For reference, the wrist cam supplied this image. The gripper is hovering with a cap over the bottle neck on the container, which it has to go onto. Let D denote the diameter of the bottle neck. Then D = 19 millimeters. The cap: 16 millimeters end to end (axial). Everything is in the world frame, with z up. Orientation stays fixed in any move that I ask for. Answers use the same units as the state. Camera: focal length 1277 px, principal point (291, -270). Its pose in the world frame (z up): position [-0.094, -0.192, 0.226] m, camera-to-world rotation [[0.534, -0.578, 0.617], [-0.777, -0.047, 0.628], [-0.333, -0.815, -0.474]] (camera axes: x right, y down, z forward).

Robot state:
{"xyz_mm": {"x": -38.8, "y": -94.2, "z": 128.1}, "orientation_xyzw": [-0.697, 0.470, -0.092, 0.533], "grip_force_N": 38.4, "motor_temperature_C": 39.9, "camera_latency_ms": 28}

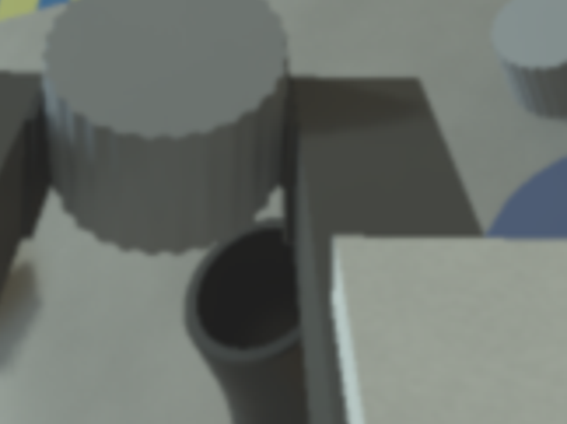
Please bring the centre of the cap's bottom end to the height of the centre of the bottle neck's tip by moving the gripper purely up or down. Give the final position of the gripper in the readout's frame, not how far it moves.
{"x": -38.8, "y": -94.2, "z": 107.5}
